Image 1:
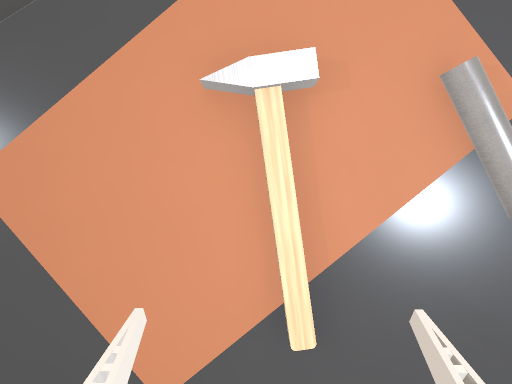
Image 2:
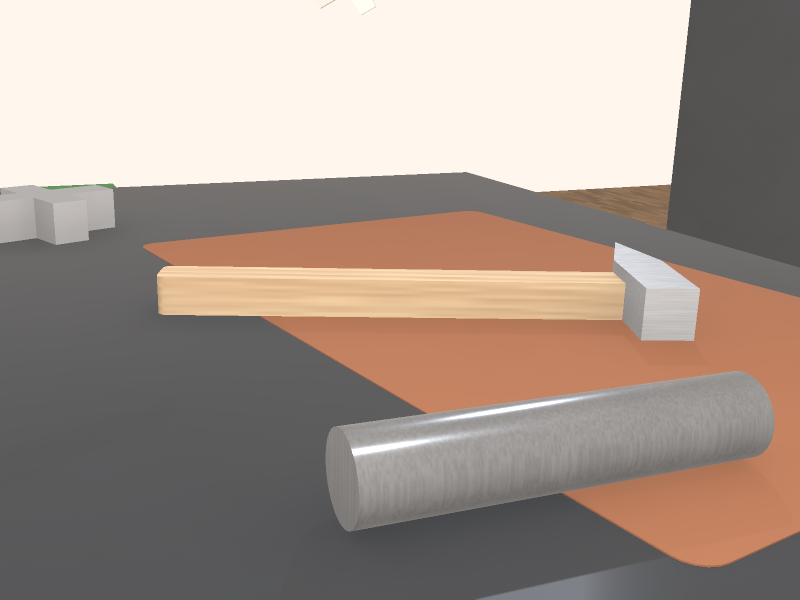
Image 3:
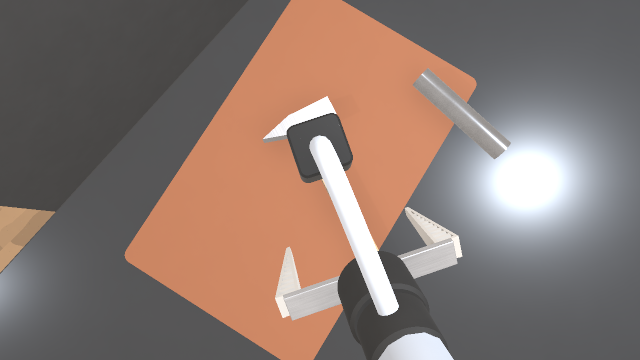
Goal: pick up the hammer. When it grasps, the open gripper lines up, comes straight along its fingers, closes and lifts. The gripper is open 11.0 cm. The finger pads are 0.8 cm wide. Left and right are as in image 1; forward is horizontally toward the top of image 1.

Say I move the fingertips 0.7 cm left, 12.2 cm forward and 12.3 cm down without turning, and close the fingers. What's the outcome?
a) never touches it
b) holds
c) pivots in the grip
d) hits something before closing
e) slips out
b

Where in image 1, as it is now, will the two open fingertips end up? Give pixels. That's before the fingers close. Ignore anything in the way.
(189, 95) and (327, 96)

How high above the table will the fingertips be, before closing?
1.1 cm

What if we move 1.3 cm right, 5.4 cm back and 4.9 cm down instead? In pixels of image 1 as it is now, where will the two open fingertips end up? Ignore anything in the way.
(199, 367) and (389, 368)

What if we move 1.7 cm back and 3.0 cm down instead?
(166, 320) and (380, 322)

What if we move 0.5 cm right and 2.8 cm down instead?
(175, 289) and (393, 290)

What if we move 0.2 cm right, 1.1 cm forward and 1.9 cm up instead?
(130, 307) and (445, 309)

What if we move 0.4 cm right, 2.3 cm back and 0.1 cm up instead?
(154, 369) and (421, 371)

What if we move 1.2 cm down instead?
(154, 302) and (398, 303)
